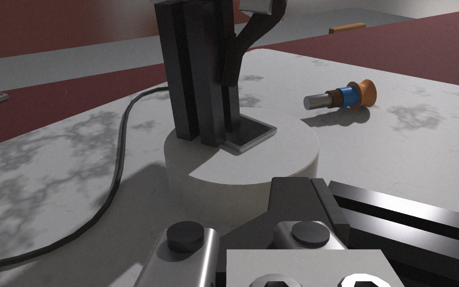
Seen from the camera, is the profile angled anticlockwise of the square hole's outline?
Yes
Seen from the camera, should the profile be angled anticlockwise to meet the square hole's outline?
No
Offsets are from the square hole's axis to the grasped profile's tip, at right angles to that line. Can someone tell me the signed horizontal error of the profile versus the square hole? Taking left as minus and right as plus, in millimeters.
-20 mm
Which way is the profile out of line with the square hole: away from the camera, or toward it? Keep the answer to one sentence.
It is out of line toward the camera.
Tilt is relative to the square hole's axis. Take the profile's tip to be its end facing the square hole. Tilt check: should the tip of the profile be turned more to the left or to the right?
left
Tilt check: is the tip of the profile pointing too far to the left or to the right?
right
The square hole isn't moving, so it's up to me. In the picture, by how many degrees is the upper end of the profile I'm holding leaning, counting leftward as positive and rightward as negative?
2°
